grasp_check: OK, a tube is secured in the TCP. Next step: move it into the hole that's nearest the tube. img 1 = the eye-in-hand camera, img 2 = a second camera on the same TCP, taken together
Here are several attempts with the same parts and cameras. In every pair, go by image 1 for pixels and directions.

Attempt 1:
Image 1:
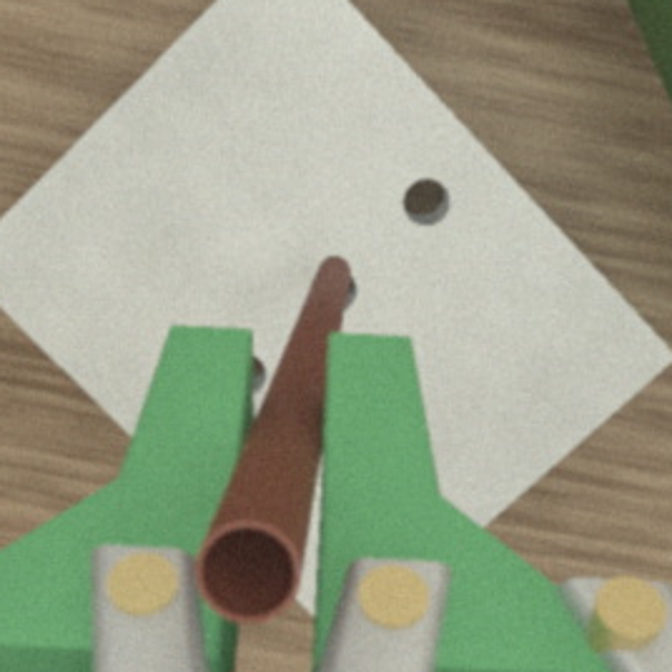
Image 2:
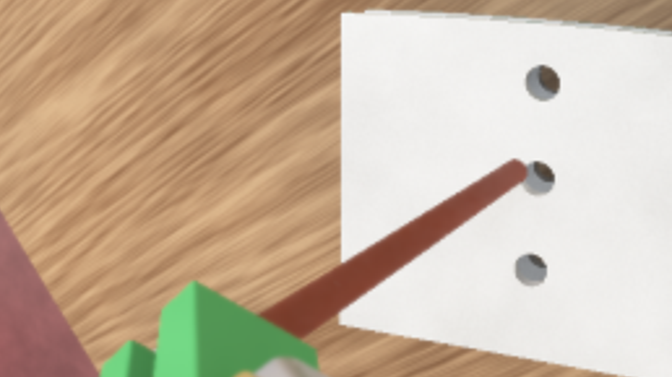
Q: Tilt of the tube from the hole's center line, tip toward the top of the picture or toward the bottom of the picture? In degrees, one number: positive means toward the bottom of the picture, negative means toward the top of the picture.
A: 3

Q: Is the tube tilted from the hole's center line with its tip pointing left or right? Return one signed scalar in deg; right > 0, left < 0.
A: 1

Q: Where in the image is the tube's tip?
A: [334, 271]

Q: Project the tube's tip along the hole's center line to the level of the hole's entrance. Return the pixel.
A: [334, 263]

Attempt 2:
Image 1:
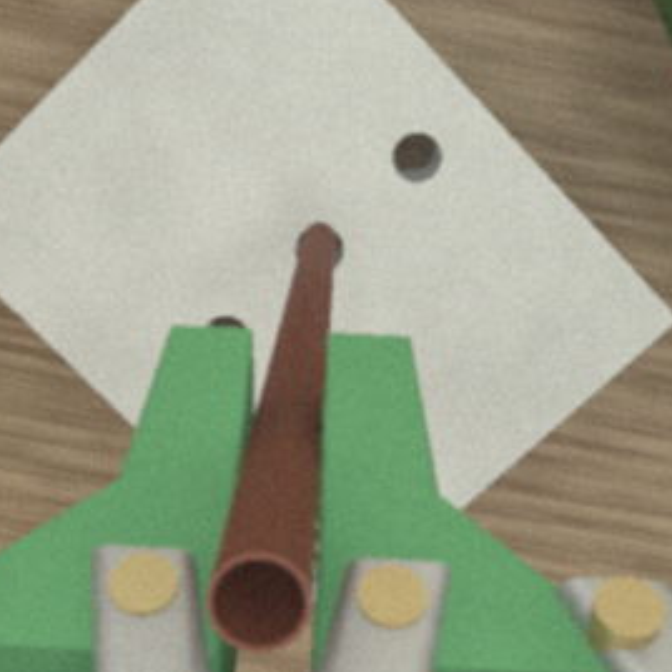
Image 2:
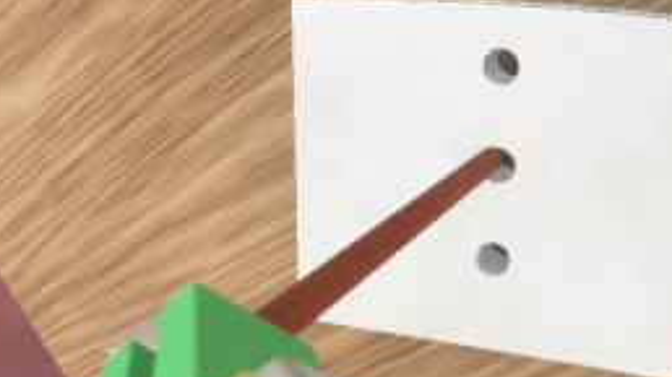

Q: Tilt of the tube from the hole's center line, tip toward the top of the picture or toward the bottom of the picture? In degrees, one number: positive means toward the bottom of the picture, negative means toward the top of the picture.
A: 2

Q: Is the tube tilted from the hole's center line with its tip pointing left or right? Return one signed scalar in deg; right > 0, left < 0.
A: 0

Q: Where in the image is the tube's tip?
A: [319, 238]

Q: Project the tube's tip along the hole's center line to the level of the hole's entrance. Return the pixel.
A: [319, 238]

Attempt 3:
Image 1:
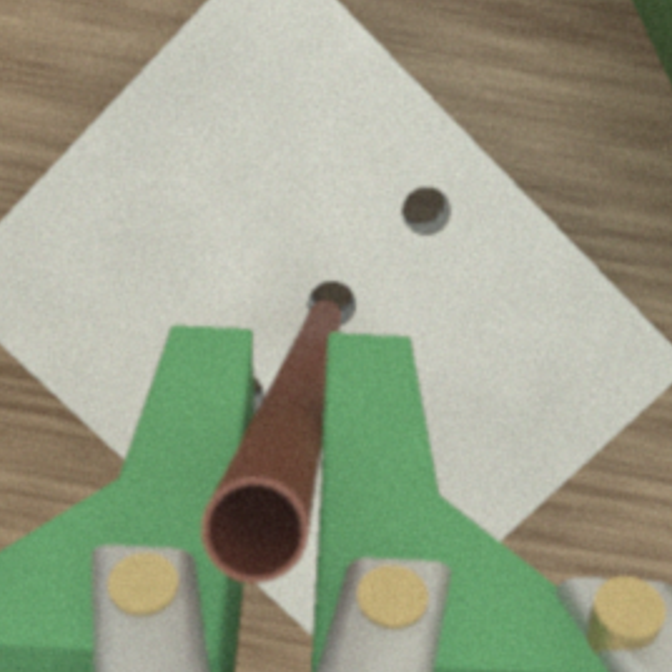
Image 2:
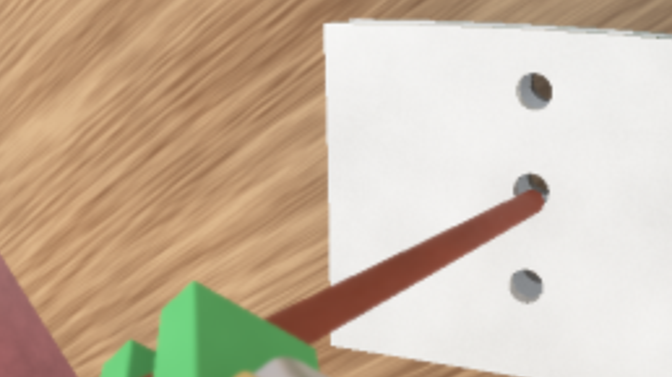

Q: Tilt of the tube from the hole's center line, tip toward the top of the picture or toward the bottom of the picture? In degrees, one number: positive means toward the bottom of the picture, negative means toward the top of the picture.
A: 6

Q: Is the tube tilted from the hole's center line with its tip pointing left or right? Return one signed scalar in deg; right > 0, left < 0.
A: 0

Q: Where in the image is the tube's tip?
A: [325, 316]

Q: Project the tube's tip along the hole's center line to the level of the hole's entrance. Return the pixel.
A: [325, 315]

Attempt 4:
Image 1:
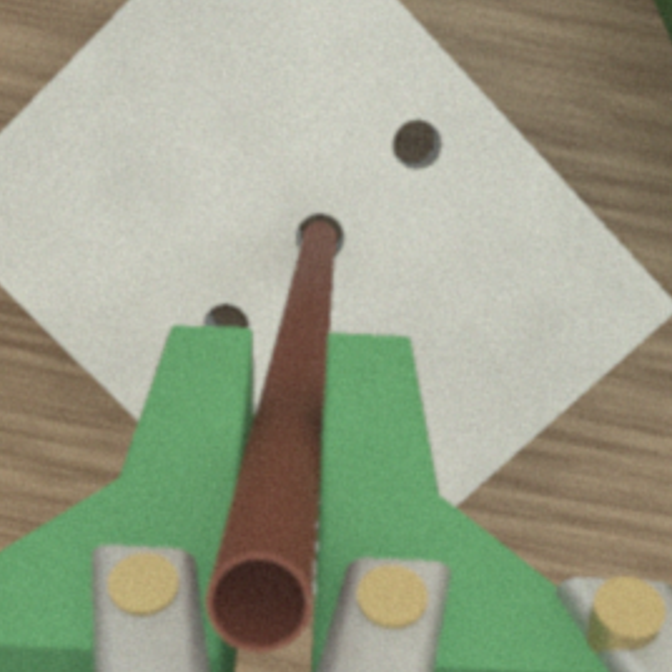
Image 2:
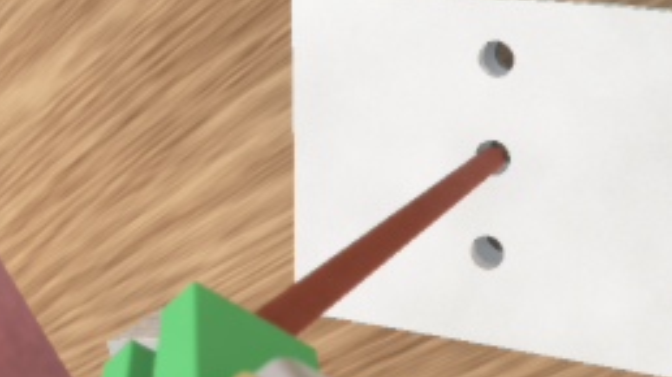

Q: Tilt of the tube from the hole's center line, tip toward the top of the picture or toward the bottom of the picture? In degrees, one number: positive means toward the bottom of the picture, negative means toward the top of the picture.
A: 0

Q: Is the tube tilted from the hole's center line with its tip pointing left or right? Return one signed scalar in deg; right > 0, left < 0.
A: 0

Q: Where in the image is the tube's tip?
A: [319, 238]

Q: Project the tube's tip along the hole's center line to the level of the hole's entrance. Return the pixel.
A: [319, 237]

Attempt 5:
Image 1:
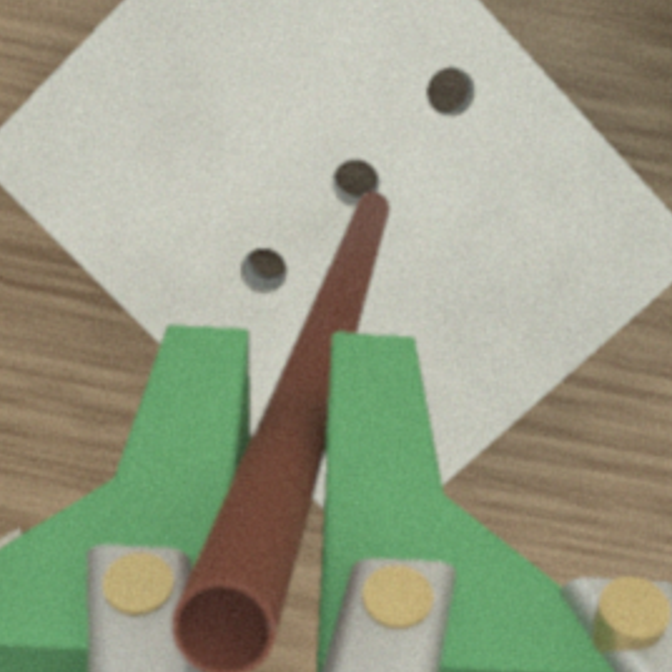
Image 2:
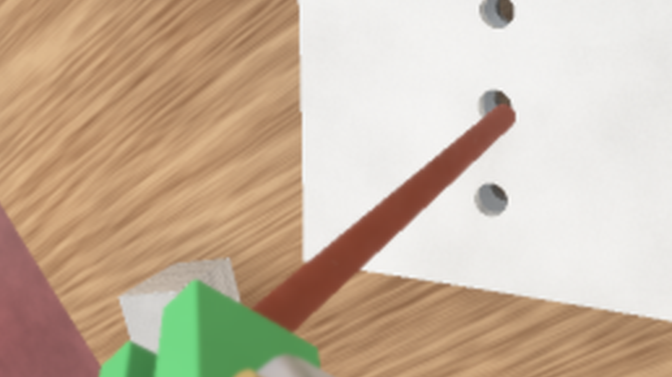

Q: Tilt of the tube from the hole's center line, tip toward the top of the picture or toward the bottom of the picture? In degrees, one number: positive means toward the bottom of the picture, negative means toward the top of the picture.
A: -2

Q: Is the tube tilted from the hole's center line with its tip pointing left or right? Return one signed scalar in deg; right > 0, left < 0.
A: 3

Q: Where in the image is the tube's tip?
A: [373, 208]

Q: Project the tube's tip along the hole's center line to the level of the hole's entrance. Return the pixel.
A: [373, 202]

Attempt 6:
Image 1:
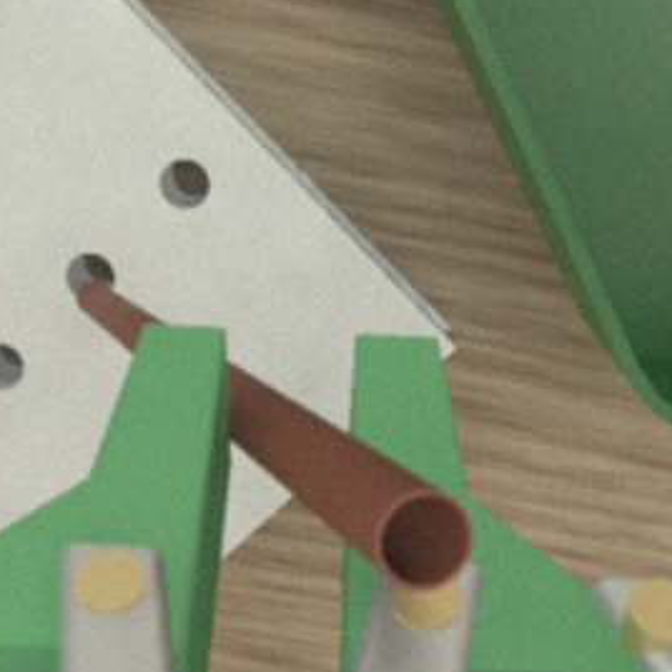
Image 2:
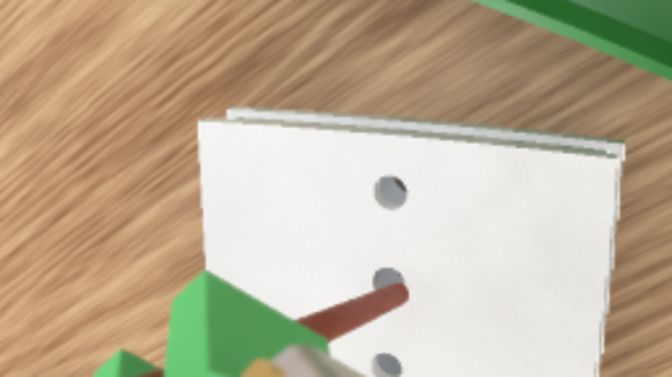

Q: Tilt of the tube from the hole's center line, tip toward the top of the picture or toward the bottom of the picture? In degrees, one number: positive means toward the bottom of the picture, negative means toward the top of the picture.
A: 7

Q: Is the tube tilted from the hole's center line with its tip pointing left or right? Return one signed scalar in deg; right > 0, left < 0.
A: -17

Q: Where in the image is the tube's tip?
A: [93, 298]

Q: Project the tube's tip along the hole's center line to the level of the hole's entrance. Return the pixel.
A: [94, 296]
